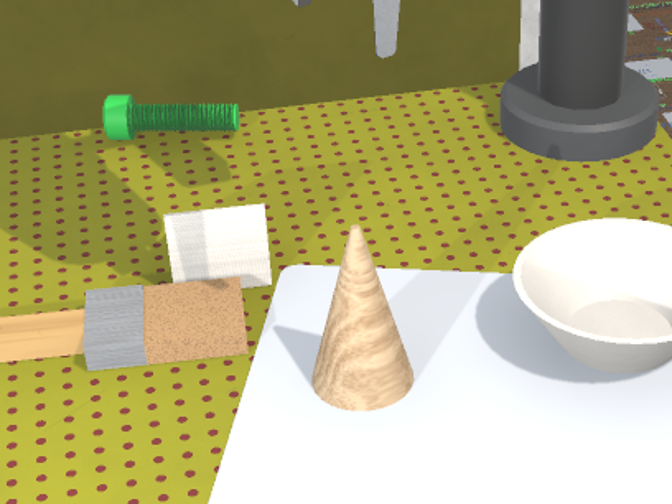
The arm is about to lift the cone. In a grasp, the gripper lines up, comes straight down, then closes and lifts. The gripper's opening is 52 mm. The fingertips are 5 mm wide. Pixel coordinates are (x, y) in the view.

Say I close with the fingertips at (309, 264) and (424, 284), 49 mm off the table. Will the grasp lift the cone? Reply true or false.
false
